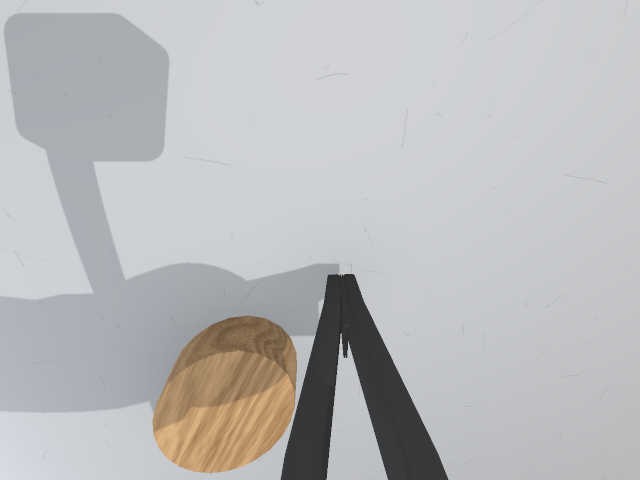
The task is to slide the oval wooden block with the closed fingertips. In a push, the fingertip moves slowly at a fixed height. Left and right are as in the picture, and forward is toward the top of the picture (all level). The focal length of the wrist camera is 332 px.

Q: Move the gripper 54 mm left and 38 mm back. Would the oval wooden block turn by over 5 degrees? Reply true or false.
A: true

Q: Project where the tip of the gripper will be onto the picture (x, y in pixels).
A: [234, 348]

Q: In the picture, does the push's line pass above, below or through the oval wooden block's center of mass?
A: Above it

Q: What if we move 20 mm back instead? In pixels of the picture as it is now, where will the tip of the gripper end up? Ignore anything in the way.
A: [339, 321]

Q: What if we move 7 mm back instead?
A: [340, 301]

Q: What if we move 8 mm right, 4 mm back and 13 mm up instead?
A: [359, 316]

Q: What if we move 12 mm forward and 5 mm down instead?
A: [340, 262]

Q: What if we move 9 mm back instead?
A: [340, 305]
